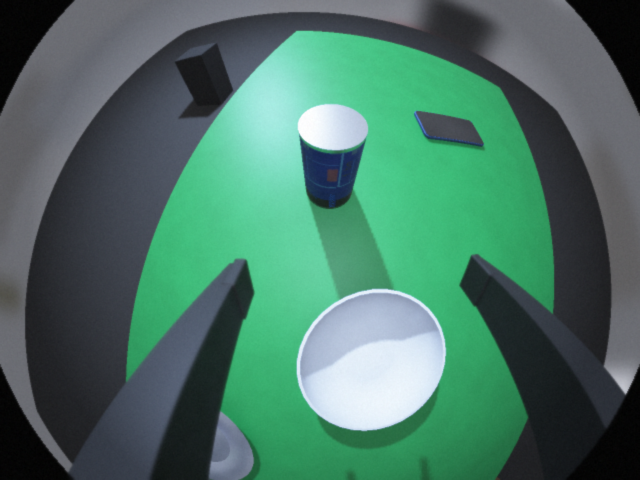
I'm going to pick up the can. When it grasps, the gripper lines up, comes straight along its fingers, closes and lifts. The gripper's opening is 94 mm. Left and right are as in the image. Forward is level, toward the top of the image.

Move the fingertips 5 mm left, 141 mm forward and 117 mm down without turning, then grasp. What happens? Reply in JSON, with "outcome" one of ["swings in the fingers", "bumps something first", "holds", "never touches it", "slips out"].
{"outcome": "holds"}

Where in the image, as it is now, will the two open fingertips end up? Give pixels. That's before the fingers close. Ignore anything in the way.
[291, 164] and [372, 165]

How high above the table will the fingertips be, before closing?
64 mm

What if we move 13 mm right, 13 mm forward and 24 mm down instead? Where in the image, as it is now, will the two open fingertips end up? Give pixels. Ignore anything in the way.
[292, 258] and [454, 254]

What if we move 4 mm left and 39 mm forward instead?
[251, 190] and [444, 193]
